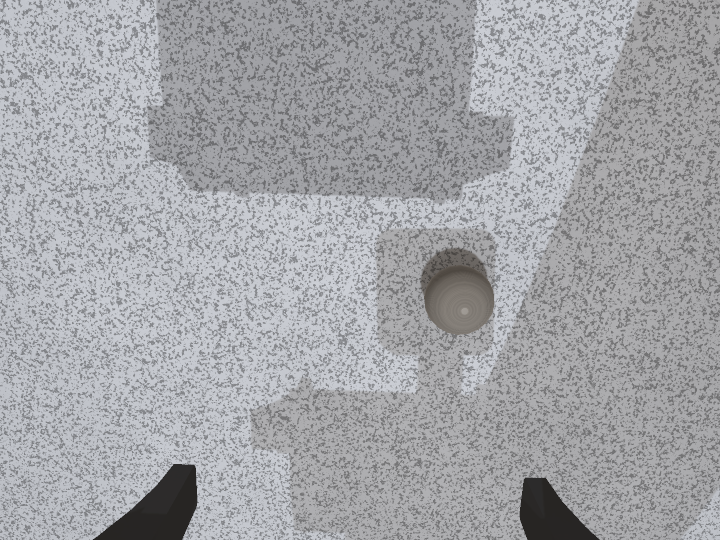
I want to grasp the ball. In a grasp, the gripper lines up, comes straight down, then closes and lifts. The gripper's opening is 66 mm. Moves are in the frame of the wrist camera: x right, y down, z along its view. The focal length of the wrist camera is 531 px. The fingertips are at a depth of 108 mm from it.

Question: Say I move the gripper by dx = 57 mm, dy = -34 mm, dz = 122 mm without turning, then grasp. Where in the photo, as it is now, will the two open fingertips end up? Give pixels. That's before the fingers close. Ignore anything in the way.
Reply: (413, 291) and (566, 296)

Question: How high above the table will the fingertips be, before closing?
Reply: 16 mm

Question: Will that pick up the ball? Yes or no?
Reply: Yes

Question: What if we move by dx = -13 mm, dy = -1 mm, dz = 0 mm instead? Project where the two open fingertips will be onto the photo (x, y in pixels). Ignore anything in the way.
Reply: (132, 478) and (456, 491)

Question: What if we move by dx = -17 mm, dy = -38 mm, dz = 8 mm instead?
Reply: (132, 296) and (433, 306)

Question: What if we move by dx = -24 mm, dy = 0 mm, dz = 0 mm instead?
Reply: (81, 483) and (405, 496)

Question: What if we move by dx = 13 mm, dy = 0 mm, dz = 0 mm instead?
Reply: (261, 483) and (586, 496)

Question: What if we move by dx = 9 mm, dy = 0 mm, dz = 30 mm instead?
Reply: (265, 437) and (520, 447)

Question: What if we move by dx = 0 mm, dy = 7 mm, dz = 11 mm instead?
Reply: (211, 496) and (506, 508)
